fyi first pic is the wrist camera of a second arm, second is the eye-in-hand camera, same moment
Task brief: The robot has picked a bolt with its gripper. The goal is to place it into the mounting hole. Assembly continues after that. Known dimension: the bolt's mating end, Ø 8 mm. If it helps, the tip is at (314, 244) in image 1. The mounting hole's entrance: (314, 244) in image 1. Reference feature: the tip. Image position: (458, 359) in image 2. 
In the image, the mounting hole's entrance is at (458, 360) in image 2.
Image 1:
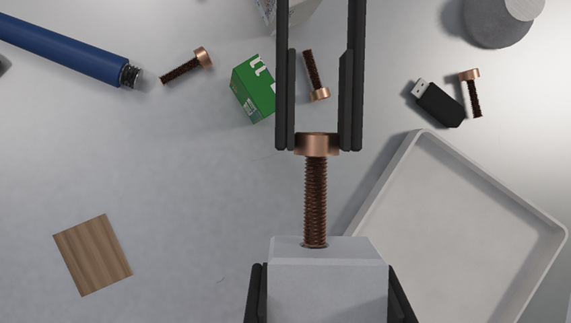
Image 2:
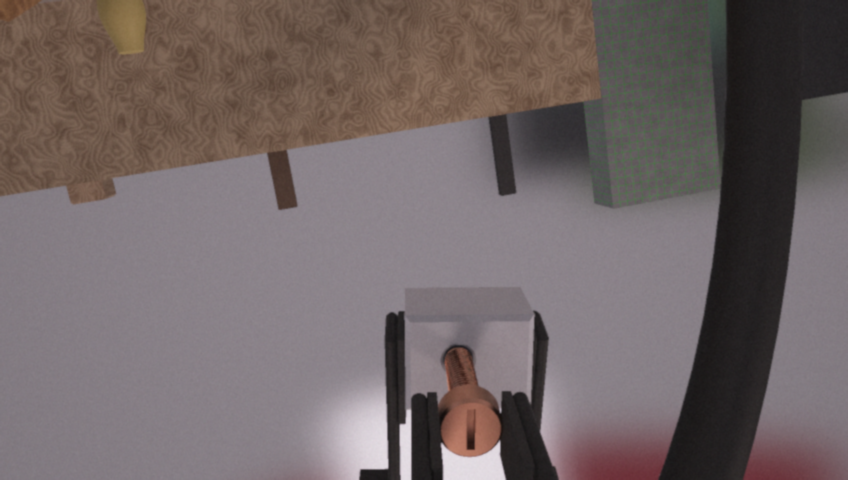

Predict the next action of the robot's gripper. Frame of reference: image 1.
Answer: It's lined up and straight, so slide it straight in.
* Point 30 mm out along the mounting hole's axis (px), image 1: (316, 156)
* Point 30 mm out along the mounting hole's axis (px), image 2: (467, 413)
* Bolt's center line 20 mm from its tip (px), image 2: (464, 393)
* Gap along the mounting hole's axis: 0.2 mm
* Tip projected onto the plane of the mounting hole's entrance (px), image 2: (458, 359)
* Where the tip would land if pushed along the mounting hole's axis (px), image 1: (314, 244)
